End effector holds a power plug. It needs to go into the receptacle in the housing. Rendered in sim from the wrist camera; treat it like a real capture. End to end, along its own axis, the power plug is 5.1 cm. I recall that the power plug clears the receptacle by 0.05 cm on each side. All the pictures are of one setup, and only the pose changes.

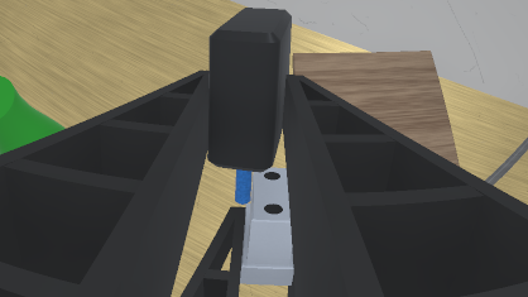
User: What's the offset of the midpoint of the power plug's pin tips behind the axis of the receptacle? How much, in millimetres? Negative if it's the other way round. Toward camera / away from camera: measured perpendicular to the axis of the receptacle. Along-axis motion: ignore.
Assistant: 0.2

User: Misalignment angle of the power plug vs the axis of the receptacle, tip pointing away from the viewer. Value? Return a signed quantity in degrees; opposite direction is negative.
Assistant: 1

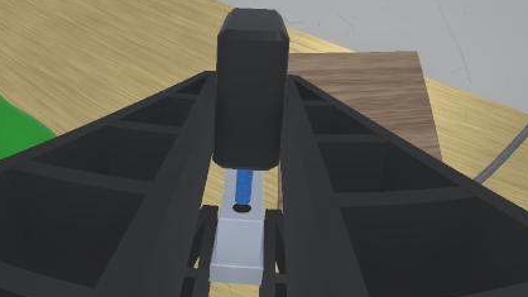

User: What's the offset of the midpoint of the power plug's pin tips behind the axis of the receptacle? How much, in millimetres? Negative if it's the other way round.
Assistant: 0.0

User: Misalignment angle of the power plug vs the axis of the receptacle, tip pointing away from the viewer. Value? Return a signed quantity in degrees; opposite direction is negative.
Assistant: 0

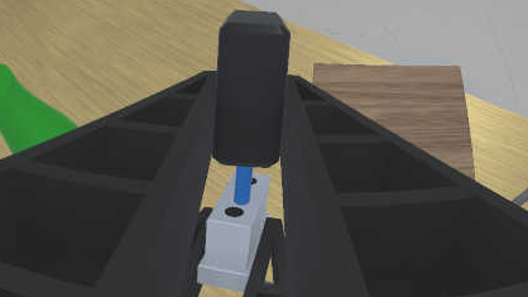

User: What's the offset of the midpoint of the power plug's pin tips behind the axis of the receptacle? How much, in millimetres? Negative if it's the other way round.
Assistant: 0.2

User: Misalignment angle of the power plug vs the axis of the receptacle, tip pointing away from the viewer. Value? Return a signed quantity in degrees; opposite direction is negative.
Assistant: -2

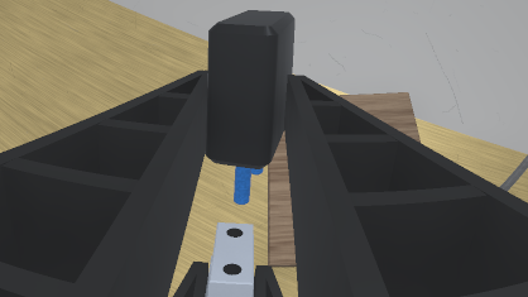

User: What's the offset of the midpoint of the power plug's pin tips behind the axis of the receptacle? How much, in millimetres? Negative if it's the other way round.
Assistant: 6.0

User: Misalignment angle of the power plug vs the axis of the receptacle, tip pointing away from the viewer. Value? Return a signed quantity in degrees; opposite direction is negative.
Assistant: 0
